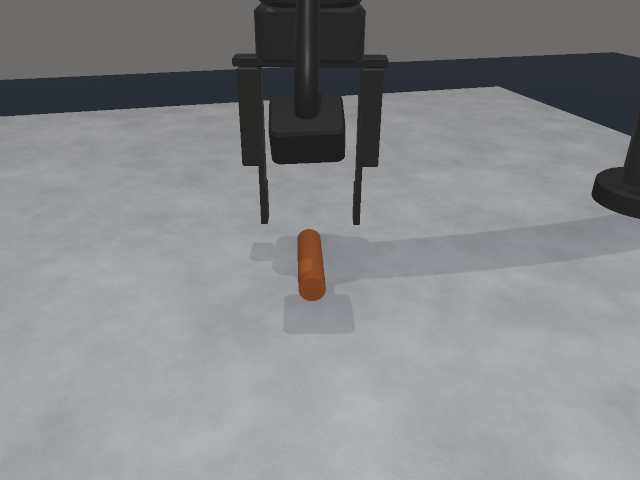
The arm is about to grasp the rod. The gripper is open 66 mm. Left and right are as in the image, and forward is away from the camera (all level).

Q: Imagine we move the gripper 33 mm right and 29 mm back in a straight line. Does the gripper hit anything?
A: No.
